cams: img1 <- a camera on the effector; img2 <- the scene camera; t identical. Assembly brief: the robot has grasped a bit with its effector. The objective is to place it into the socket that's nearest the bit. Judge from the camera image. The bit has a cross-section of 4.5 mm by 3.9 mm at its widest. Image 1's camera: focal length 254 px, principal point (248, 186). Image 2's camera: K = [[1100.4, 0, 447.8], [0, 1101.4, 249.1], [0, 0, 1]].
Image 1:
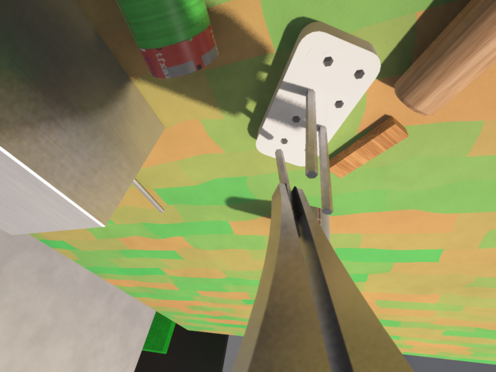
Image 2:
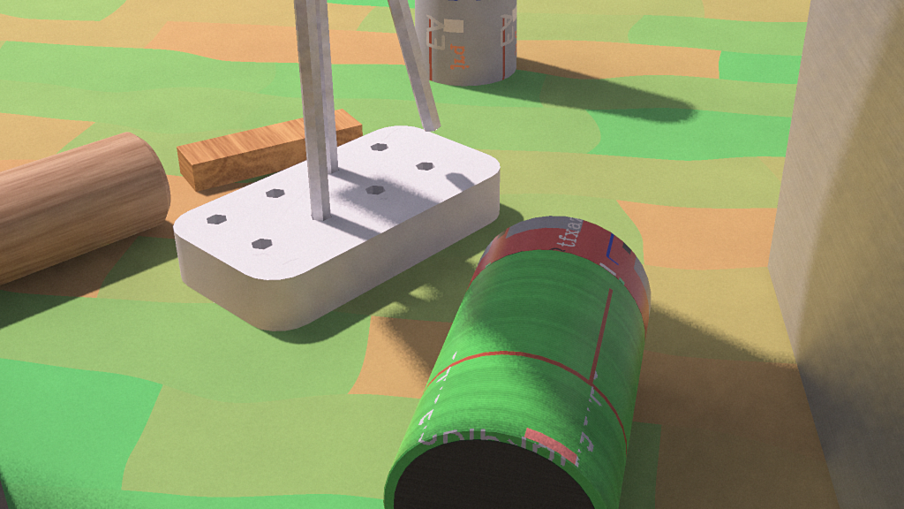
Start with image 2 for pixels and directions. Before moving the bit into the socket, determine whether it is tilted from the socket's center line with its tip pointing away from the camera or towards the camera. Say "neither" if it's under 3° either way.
away

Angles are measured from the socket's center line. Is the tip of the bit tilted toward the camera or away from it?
away

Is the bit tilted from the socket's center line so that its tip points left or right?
right

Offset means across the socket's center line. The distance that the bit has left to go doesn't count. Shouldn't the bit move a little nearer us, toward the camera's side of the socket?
No

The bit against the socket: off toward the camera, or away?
toward the camera

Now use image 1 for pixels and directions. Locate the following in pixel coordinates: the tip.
(278, 151)

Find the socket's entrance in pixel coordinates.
(284, 141)

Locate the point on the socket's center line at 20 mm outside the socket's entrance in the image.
(281, 164)

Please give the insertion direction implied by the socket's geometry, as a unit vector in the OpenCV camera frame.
[0.15, -0.74, 0.65]

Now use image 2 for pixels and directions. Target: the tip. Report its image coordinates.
(432, 127)

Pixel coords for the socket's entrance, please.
(425, 166)

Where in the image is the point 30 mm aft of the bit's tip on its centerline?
(399, 9)

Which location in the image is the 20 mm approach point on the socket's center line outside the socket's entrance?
(423, 87)

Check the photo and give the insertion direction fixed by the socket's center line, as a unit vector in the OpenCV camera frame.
[0.01, 0.86, 0.51]

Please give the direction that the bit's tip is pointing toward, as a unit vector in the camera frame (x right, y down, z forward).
[0.22, 0.78, 0.58]

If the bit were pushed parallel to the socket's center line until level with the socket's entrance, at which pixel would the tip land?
(432, 169)

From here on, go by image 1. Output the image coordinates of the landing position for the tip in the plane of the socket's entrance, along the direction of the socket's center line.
(280, 139)

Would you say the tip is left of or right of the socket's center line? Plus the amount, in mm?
left, 2.4 mm
